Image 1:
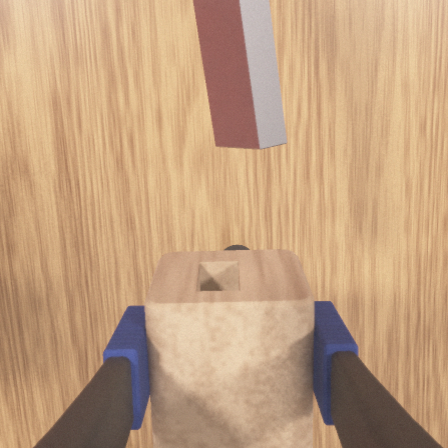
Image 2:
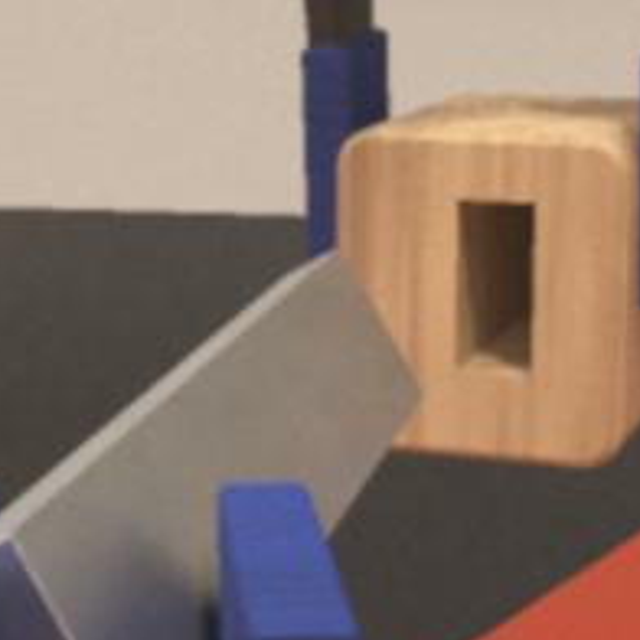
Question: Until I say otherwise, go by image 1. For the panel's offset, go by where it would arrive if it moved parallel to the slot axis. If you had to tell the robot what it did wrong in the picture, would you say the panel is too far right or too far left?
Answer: I'd say it's too far right.
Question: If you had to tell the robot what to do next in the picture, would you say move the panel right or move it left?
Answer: I'd say move it left.
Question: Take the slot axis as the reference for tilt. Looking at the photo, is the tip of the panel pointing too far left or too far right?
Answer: It's pointing too far right.
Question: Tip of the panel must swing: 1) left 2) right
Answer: 1
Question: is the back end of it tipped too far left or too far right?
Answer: left
